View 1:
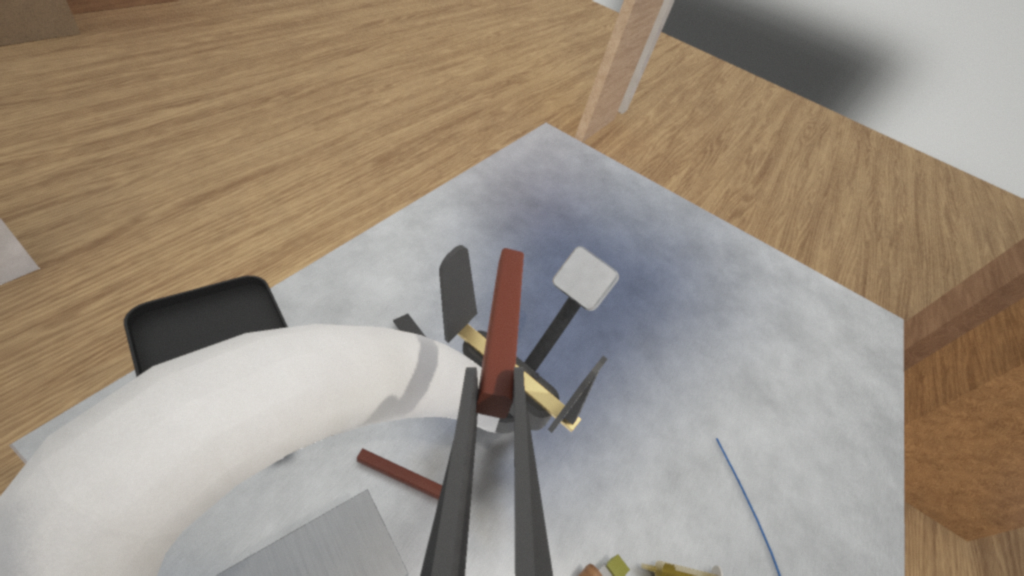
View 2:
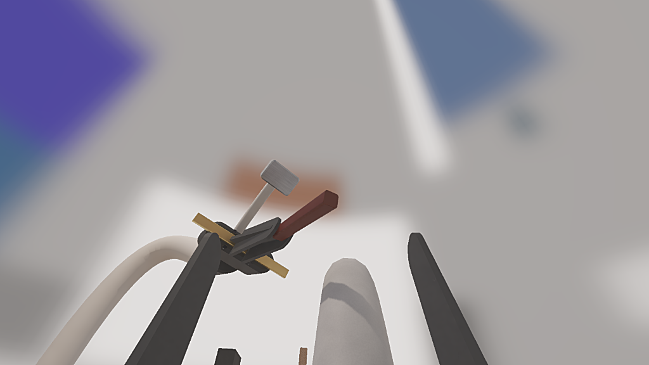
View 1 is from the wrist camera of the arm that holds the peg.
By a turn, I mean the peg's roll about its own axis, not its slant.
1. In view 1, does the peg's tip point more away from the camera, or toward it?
Away
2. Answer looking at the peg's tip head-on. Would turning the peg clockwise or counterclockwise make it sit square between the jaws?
Clockwise
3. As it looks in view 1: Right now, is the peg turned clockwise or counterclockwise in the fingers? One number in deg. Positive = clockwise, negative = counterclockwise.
+14
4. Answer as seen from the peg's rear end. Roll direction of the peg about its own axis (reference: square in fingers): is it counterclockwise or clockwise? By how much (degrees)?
Clockwise, 14°
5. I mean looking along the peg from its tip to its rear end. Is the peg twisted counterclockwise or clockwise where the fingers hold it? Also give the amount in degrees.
Counterclockwise, 14°
